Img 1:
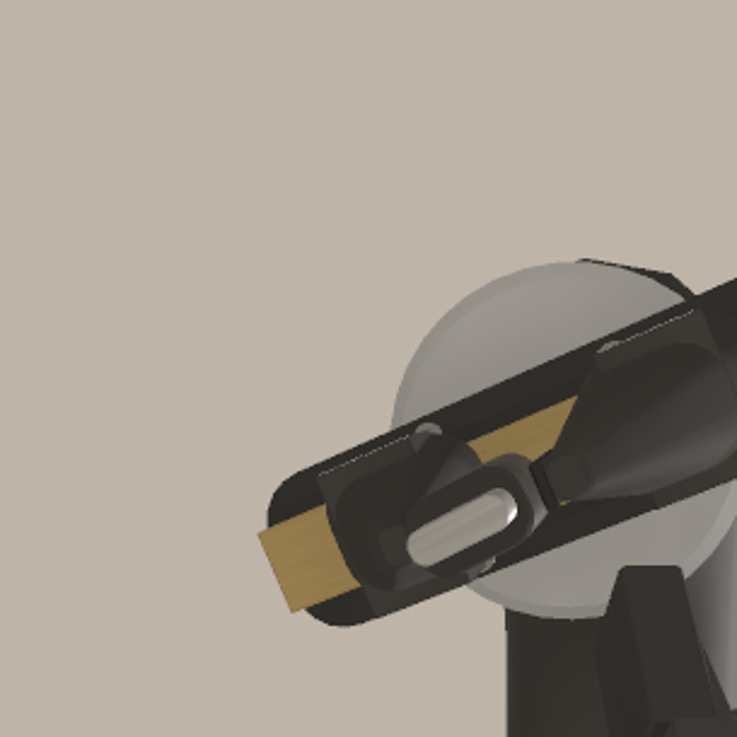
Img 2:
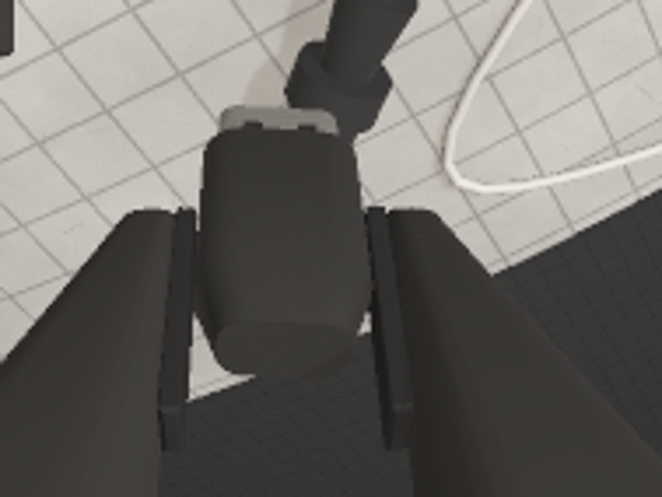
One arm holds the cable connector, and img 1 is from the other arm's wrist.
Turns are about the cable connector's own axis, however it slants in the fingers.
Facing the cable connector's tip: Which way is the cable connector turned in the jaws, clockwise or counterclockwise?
Counterclockwise
